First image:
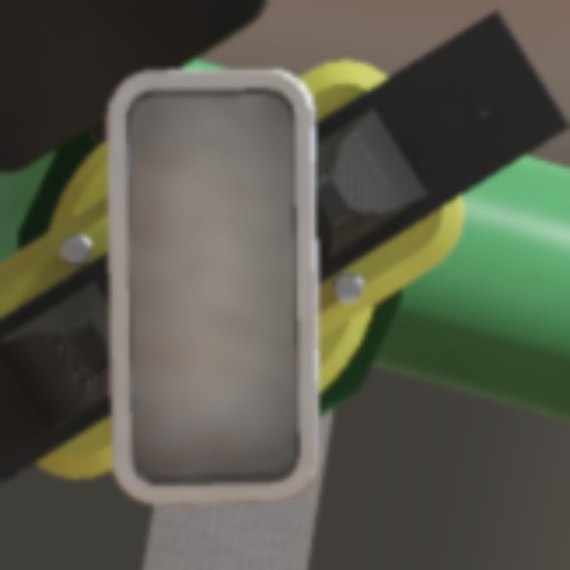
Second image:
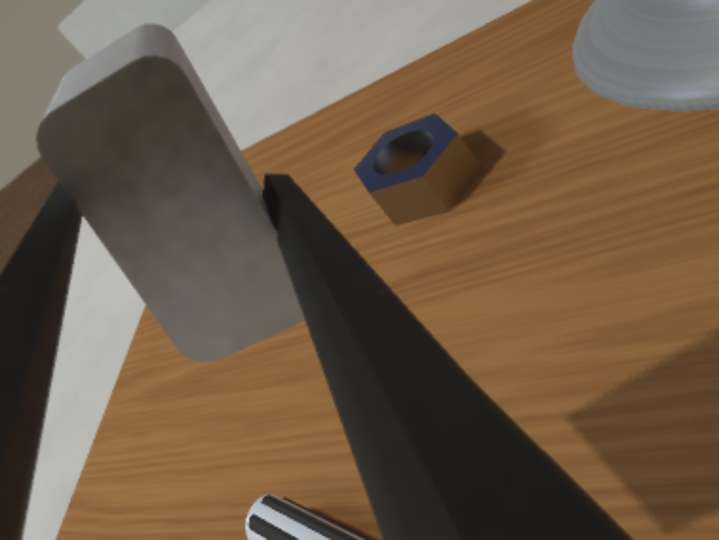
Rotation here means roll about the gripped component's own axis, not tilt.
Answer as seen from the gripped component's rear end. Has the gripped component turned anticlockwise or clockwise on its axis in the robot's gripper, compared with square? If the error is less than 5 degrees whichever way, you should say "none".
Anticlockwise
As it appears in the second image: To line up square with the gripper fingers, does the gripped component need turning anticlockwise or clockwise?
Clockwise
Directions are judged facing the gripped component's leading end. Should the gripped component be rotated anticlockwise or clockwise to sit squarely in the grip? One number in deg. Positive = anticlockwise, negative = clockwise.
31
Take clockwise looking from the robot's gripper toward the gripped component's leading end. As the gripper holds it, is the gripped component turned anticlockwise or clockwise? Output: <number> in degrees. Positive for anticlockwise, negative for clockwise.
31
